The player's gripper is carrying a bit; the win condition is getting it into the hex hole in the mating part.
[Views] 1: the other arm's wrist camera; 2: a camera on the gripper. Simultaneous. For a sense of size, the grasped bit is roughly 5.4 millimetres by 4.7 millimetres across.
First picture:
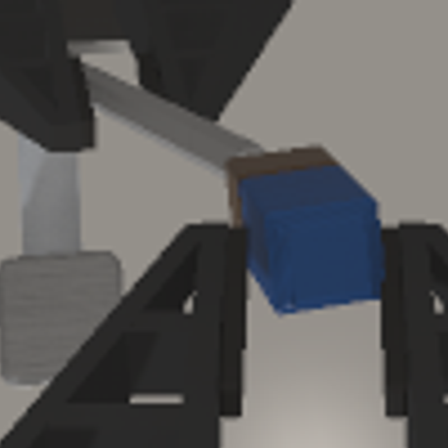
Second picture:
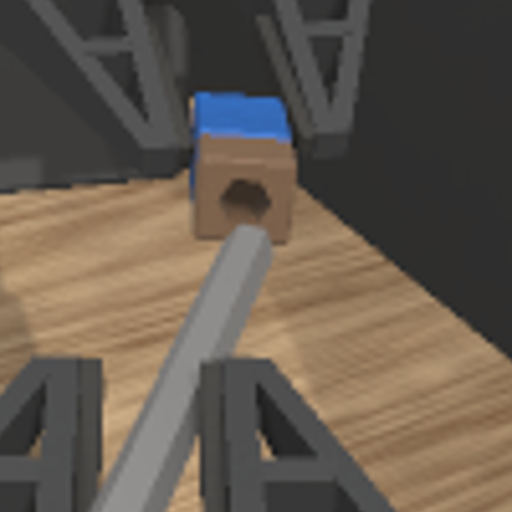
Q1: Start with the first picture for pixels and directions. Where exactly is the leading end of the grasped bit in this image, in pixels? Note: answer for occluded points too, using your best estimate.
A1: [255, 169]
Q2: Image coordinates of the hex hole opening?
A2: [278, 196]
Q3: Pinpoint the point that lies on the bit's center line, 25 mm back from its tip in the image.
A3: [176, 129]
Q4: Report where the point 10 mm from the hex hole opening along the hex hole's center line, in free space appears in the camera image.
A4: [260, 173]
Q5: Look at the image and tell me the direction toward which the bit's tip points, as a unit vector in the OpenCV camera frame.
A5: [0.42, 0.16, -0.89]
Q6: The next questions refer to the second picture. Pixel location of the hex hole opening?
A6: [245, 202]
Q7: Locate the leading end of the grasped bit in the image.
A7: [249, 246]
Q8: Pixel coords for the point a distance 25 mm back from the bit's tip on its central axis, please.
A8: [203, 347]
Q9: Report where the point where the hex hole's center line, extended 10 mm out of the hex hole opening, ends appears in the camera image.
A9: [250, 237]
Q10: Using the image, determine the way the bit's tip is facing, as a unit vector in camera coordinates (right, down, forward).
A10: [0.21, -0.35, 0.91]
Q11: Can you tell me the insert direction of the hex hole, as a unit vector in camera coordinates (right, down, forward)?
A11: [-0.01, -0.36, 0.93]
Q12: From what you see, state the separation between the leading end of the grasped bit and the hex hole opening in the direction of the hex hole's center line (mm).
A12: 12.4
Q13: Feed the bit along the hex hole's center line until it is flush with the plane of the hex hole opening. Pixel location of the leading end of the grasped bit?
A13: [243, 202]
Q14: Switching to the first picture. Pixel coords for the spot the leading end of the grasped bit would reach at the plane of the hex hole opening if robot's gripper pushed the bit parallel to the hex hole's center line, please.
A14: [277, 196]
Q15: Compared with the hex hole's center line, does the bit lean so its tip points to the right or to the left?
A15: right
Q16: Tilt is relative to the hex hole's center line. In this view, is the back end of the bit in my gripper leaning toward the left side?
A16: Yes
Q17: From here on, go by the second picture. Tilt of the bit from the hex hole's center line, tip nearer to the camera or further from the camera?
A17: further
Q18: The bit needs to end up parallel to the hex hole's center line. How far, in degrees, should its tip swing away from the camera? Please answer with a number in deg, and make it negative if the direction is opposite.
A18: -3
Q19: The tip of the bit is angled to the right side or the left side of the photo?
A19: It is angled to the right side.
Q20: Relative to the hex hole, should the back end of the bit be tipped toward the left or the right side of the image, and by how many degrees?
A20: Toward the right side, 12 degrees
